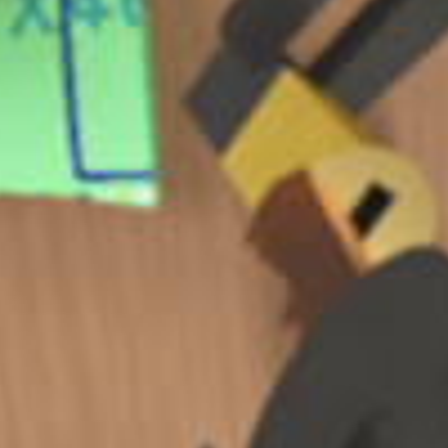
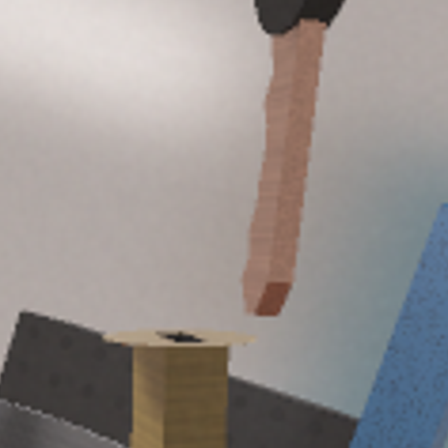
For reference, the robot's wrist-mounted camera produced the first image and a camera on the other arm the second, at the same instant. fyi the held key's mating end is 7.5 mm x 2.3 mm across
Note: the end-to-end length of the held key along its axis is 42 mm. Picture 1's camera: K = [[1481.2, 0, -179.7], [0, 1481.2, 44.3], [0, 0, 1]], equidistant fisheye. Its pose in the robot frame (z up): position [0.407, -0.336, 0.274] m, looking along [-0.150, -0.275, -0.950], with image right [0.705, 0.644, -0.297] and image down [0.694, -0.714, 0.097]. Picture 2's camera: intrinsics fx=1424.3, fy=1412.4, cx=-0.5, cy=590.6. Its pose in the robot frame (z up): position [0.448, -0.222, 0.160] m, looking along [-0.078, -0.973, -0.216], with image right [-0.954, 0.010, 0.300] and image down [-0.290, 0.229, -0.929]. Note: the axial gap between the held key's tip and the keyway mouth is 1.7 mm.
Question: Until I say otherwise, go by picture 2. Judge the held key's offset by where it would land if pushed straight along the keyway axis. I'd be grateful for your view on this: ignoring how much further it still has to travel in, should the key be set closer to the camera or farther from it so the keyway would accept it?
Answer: closer

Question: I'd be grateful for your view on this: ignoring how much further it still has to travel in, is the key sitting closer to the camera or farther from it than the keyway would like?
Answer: farther

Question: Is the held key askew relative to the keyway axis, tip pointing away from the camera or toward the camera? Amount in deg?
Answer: Toward, 4°

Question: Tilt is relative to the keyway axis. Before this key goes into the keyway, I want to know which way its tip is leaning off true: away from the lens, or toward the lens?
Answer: Toward the lens

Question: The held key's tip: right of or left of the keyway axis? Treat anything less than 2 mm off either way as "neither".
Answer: Right
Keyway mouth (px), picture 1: (355, 228)
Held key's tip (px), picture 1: (277, 199)
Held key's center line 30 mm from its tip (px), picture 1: (358, 380)
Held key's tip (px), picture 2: (261, 315)
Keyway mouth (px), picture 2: (180, 337)
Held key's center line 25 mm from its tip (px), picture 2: (298, 19)
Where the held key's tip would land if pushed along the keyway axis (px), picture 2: (261, 334)
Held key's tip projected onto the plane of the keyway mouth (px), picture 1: (272, 191)

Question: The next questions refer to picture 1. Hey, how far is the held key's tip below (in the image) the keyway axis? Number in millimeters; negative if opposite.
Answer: -3.1

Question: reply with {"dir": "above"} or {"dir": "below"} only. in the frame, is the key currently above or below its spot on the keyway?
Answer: {"dir": "above"}
